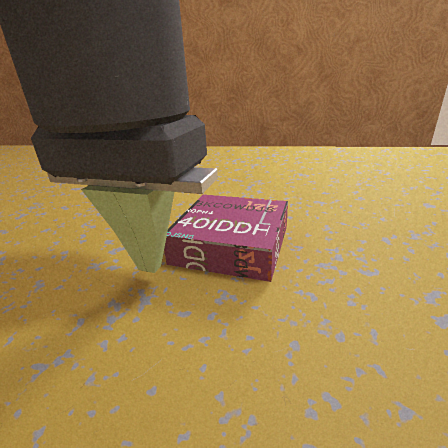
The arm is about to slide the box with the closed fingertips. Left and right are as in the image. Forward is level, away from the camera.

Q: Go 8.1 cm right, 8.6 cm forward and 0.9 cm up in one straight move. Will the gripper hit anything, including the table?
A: Yes.
